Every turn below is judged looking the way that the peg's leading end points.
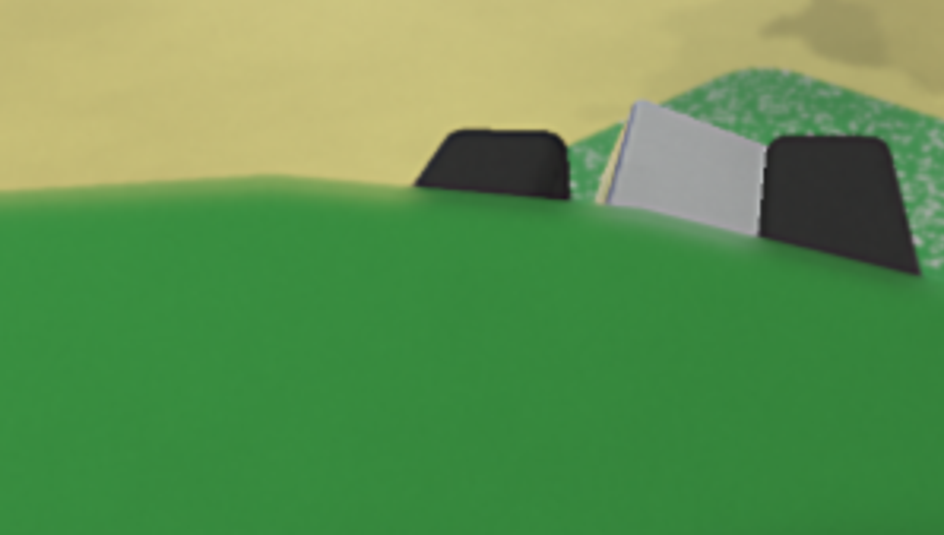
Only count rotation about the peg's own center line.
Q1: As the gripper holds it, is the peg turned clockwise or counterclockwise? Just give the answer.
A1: Clockwise

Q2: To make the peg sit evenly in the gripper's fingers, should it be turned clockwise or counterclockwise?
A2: Counterclockwise
